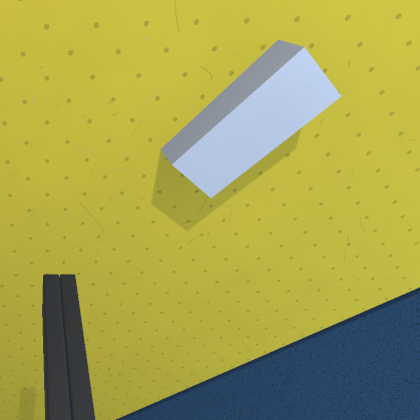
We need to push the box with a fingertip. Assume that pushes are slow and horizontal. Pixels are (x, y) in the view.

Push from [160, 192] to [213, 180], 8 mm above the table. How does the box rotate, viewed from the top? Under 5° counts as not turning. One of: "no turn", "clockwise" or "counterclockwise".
counterclockwise
